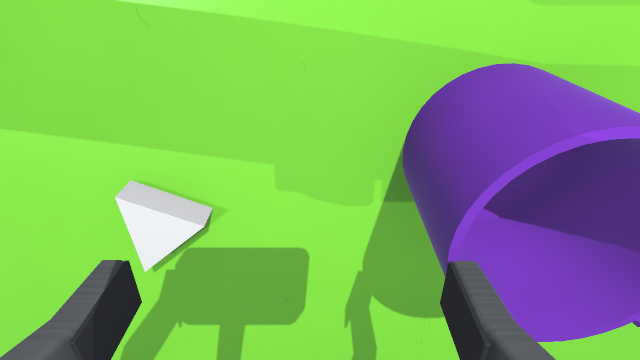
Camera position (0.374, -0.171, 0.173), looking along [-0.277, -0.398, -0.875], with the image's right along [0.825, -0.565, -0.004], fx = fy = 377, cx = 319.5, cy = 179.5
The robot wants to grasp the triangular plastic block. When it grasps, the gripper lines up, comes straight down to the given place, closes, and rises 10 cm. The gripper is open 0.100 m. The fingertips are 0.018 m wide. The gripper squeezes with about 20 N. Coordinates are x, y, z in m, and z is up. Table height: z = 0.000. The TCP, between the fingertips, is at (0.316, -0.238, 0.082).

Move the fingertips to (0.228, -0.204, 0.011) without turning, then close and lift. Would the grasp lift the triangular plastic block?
Yes.

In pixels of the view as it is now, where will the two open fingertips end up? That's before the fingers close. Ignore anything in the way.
(28, 214) and (221, 215)
